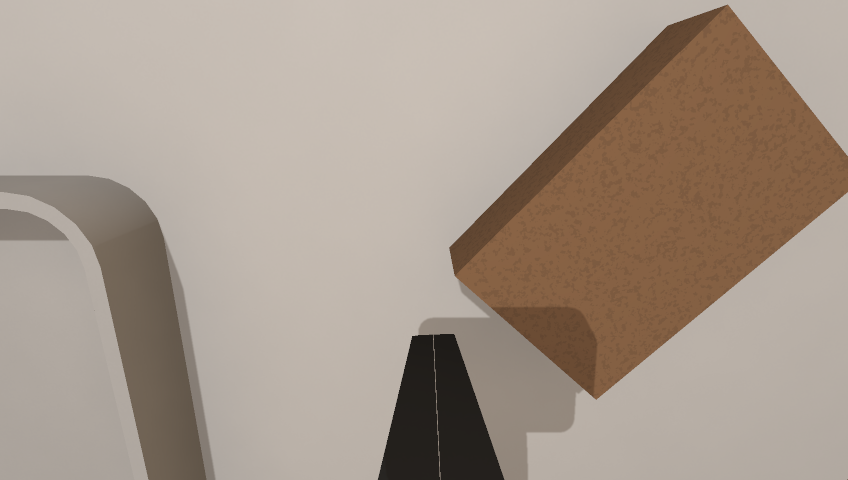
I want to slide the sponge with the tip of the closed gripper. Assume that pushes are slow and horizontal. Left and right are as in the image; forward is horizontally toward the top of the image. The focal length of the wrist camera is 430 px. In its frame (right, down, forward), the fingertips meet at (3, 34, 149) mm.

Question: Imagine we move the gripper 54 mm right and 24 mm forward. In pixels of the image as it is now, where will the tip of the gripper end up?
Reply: (598, 275)

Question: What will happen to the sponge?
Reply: It slides, and turns counterclockwise by about 15° (seen from above).

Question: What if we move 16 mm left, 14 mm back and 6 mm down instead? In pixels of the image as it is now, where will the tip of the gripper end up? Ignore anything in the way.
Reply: (390, 364)
